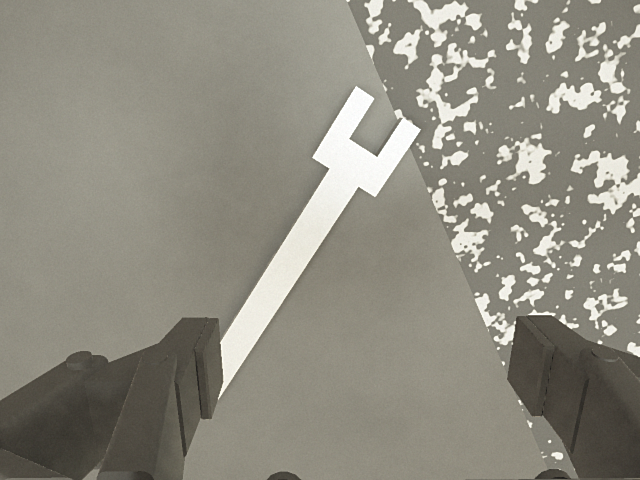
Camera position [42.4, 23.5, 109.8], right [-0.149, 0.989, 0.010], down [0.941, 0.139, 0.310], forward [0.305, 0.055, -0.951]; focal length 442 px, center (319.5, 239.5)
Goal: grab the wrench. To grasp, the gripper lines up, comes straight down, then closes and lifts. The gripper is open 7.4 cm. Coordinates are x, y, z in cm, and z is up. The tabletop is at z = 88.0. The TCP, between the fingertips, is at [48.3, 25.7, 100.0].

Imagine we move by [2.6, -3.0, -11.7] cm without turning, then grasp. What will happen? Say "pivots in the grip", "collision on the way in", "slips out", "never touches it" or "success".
success
